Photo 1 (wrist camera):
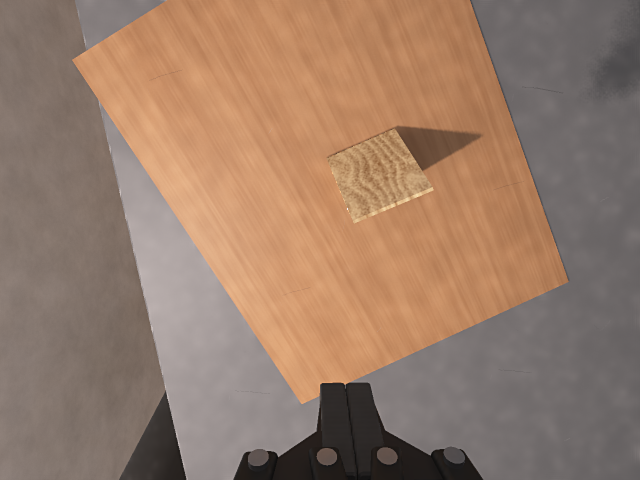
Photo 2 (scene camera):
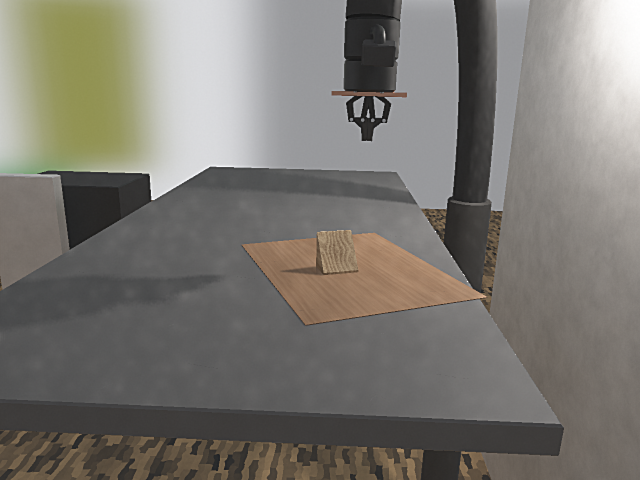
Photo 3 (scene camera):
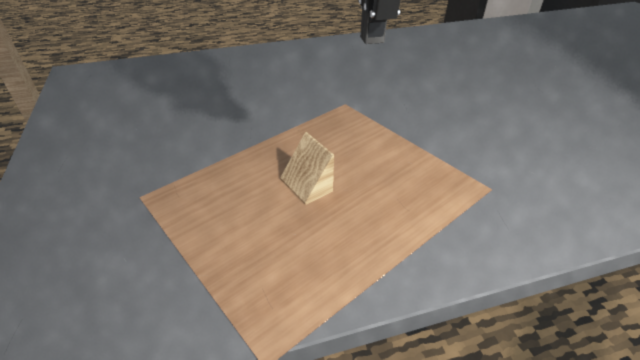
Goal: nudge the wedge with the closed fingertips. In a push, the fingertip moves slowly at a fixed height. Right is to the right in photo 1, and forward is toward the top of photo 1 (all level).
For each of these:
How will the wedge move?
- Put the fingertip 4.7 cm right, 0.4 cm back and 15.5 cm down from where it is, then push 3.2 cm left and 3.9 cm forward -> It slides, and turns clockwise by about 25° (seen from above).
